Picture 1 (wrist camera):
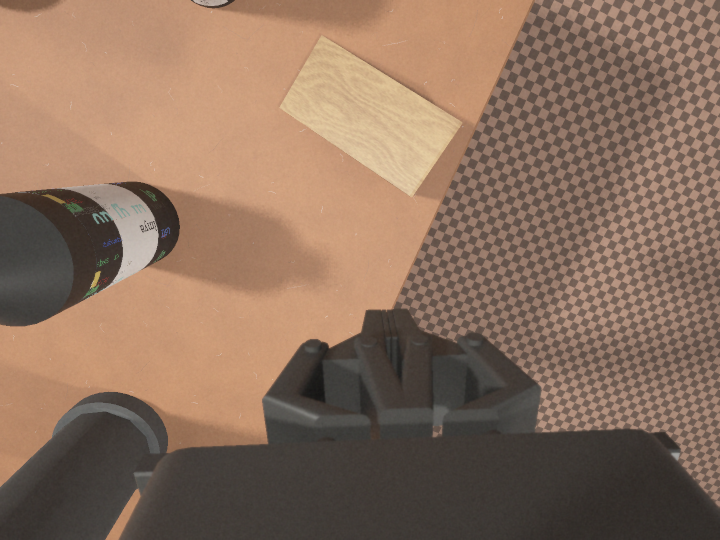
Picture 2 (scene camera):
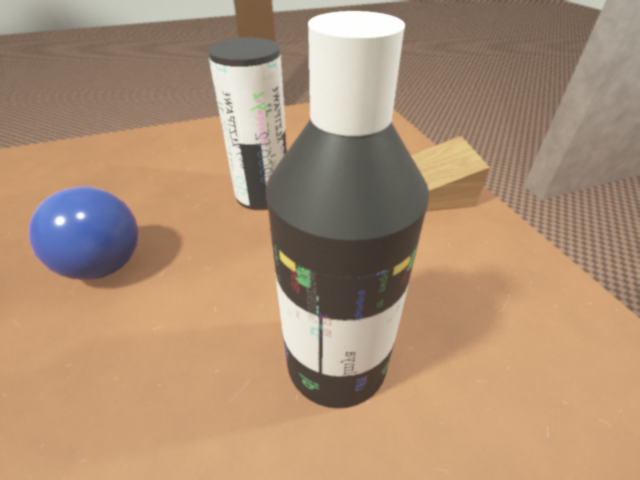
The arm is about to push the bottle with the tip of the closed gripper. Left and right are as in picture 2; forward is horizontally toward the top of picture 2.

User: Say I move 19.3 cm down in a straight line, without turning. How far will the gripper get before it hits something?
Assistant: All the way
